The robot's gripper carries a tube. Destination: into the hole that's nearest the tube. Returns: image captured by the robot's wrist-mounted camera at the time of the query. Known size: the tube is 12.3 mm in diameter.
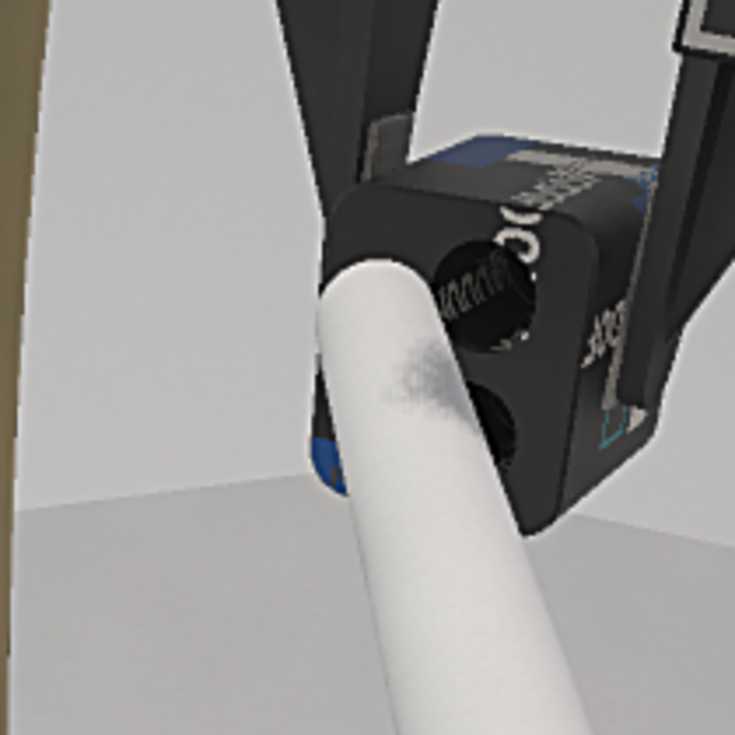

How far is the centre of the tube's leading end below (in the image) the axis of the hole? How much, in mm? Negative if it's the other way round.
-3.3
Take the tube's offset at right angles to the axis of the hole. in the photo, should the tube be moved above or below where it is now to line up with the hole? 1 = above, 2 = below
2
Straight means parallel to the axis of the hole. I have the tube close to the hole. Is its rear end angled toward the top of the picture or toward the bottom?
Bottom
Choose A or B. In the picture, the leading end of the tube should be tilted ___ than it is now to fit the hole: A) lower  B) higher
A
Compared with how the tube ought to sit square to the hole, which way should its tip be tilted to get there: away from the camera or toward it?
Toward it
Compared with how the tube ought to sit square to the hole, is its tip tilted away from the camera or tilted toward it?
Away from the camera
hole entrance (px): (482, 297)
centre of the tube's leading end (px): (375, 320)
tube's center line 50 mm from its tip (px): (431, 521)
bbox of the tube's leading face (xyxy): [314, 260, 435, 378]
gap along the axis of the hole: 24.8 mm
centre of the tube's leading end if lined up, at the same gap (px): (388, 350)
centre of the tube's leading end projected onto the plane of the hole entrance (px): (470, 270)
